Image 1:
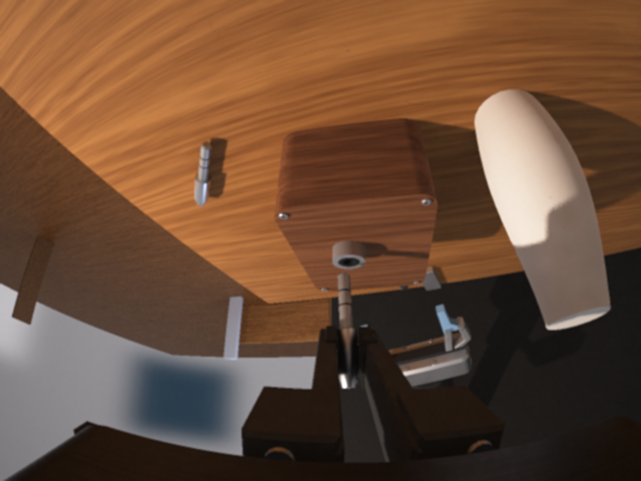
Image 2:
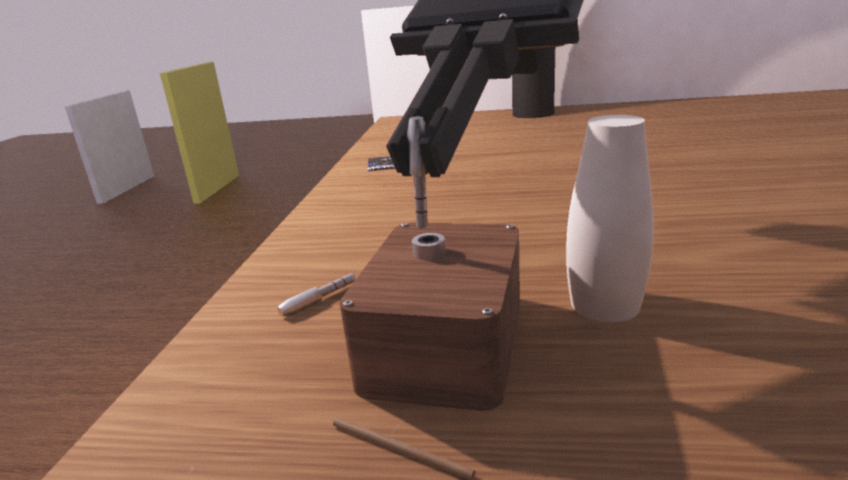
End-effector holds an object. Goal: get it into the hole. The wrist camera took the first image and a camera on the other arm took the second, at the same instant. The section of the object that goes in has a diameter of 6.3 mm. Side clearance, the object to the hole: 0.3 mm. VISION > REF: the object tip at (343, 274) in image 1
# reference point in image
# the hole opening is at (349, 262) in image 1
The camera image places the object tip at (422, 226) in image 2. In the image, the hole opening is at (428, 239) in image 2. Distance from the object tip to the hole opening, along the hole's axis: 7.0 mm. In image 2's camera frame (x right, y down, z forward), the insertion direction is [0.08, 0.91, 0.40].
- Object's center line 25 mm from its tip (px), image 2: (419, 182)
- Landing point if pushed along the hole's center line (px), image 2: (423, 239)
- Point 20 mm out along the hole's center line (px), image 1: (349, 298)
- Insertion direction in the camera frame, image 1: [0.02, -0.87, 0.49]
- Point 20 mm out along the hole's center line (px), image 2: (425, 204)
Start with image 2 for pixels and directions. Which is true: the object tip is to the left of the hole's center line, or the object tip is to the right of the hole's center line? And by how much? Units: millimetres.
3 mm left
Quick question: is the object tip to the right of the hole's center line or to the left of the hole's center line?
Left
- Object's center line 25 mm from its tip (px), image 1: (346, 321)
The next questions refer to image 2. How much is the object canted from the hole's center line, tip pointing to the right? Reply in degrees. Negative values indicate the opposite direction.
-2
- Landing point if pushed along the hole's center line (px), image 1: (343, 262)
